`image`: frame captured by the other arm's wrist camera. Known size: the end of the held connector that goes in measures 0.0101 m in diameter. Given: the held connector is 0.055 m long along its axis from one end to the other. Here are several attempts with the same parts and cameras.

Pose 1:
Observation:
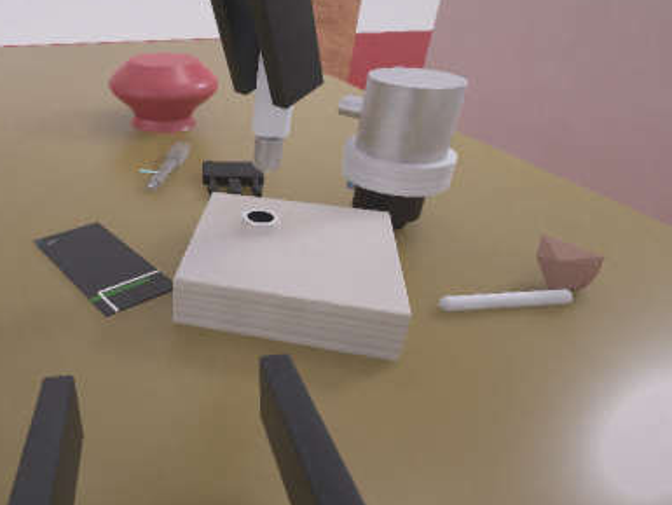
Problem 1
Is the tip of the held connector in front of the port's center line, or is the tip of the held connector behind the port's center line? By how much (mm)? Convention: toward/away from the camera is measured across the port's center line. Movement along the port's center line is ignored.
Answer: behind, 0.1 mm

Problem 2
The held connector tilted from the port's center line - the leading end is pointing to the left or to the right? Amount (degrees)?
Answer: 0 degrees

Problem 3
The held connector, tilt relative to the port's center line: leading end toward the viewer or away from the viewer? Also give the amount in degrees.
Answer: 0 degrees

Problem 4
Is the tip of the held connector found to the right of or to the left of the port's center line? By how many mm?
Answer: 0.0 mm
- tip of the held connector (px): (266, 167)

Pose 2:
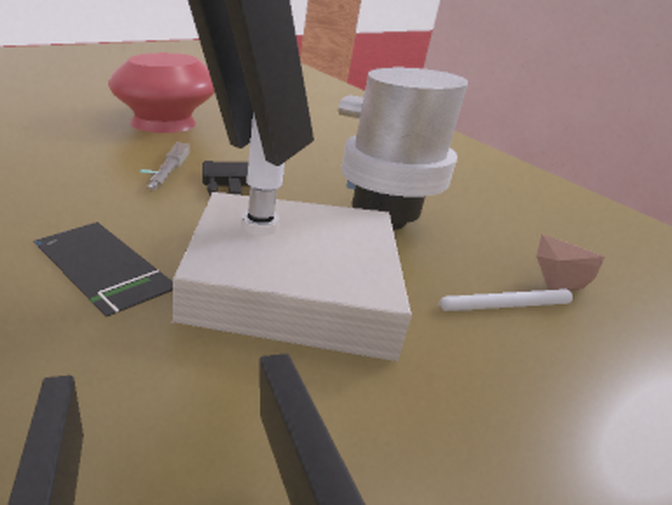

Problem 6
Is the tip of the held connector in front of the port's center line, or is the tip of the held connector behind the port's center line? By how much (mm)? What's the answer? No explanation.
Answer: 0.0 mm

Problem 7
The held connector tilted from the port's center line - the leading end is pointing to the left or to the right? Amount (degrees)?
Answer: 0 degrees

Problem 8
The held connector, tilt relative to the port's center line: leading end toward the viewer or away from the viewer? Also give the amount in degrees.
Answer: 0 degrees

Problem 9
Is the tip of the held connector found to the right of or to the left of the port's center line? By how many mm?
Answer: 0.0 mm
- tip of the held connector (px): (260, 215)

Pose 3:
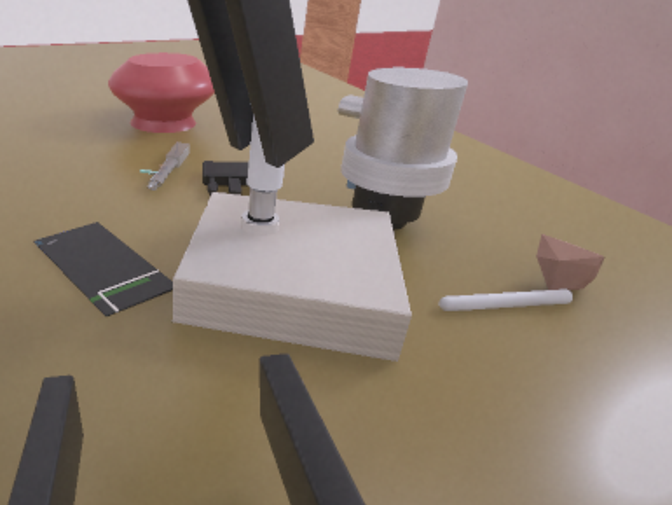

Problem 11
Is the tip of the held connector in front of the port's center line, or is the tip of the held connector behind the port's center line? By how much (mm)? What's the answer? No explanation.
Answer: behind, 0.1 mm

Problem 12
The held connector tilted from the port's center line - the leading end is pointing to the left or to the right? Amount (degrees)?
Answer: 0 degrees

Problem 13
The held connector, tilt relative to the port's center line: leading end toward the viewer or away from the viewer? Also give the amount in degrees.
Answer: 0 degrees

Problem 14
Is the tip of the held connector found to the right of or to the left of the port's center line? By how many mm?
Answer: right, 0.1 mm
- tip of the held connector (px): (260, 216)

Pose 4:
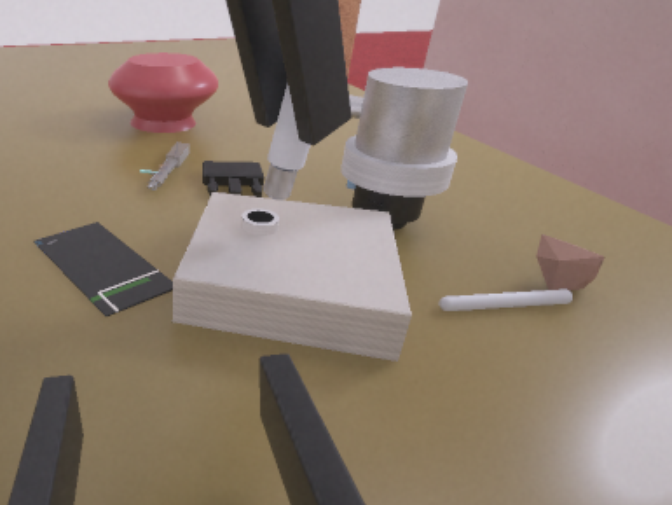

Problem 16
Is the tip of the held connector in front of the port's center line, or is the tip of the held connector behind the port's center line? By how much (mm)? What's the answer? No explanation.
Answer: in front, 4.7 mm

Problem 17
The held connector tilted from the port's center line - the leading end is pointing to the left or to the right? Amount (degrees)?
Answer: left, 8 degrees

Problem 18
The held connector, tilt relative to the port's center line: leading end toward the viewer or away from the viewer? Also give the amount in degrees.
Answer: away, 2 degrees

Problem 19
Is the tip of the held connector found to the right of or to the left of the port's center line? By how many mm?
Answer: right, 4.7 mm
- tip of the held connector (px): (275, 195)

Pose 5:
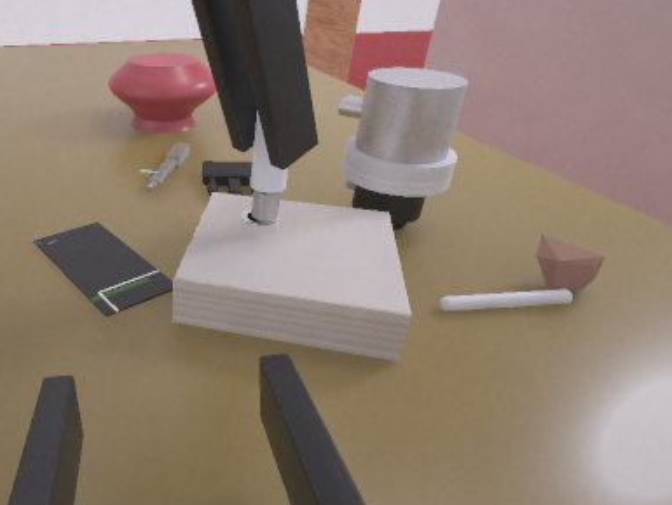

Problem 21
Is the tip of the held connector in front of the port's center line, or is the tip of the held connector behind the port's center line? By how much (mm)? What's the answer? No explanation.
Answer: in front, 1.4 mm

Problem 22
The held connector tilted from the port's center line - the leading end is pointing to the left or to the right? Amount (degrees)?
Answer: 0 degrees

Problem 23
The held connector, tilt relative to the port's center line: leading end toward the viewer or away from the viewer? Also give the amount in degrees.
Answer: 0 degrees

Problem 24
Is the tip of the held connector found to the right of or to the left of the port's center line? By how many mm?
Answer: right, 1.4 mm
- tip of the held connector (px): (264, 218)
